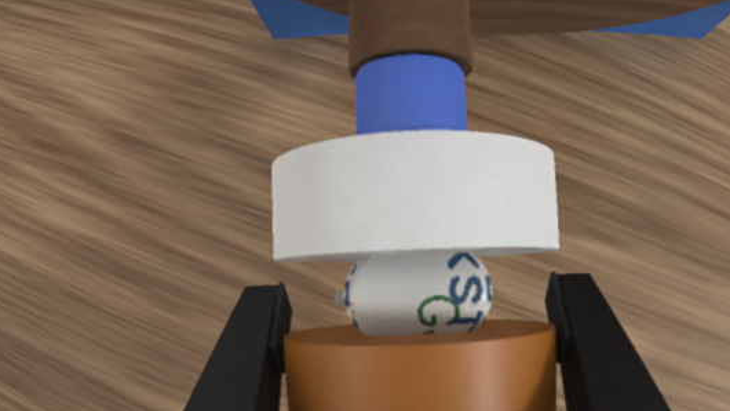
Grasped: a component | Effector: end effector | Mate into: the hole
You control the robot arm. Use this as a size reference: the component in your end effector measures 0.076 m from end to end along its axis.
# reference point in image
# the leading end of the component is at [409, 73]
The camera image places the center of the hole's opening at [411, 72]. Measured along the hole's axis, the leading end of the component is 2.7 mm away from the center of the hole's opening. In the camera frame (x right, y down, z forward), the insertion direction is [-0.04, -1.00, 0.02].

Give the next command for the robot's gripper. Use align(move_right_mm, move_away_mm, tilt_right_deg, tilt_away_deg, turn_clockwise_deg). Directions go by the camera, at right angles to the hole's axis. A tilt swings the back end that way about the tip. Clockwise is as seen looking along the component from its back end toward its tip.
align(0.4, 6.9, 0, 0, 0)

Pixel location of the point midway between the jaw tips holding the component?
[417, 291]

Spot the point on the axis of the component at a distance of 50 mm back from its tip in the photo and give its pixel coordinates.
[419, 338]

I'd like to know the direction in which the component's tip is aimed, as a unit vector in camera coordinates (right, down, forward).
[-0.04, -1.00, 0.02]

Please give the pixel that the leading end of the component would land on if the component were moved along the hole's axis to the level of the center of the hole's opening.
[408, 60]
